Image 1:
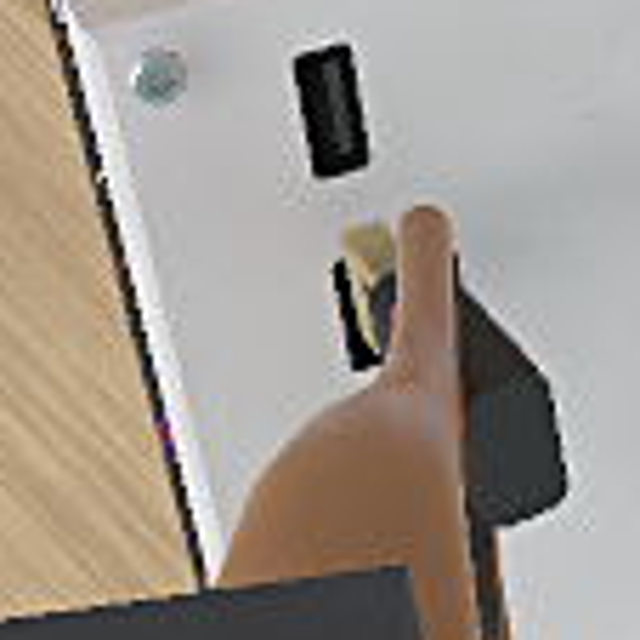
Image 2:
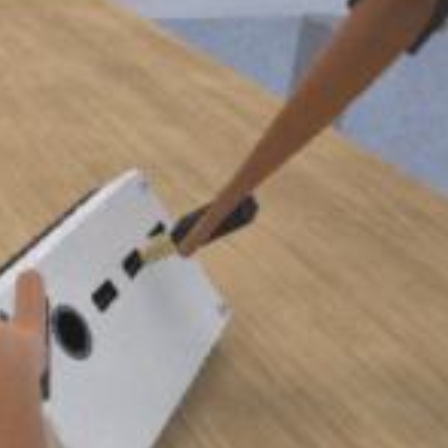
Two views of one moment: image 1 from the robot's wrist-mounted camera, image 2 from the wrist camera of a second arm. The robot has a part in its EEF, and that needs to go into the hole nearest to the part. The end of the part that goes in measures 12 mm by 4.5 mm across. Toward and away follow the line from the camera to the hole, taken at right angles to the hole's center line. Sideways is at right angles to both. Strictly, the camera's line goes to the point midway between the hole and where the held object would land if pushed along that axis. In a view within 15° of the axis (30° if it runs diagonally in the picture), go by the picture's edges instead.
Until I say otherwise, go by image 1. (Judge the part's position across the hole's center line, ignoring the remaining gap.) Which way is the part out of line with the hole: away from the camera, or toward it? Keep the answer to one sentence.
It is out of line toward the camera.

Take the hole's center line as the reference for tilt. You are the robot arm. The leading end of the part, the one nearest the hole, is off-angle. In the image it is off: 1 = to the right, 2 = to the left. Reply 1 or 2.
2

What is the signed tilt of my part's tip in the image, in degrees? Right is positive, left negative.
-3°
